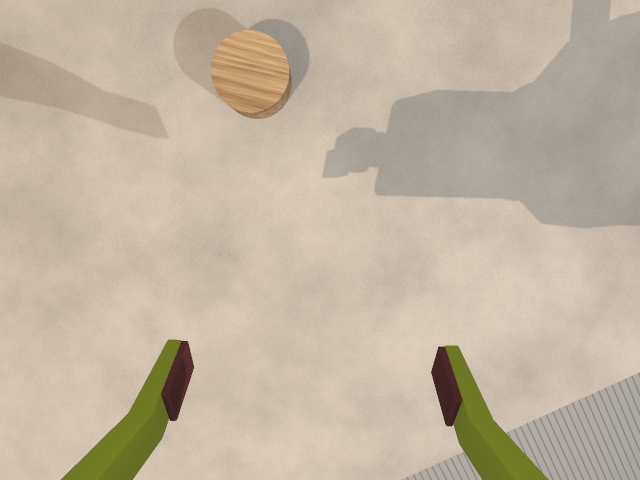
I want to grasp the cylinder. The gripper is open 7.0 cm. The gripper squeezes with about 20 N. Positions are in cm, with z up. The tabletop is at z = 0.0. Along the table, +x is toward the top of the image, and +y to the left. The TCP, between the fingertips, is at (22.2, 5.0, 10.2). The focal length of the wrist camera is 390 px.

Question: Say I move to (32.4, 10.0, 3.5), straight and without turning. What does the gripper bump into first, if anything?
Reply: Nothing

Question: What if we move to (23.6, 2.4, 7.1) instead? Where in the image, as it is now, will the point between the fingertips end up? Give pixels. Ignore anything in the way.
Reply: (384, 283)

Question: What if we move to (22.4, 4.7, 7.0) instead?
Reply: (323, 313)

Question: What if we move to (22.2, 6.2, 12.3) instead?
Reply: (261, 397)

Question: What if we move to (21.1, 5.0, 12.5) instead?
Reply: (312, 447)
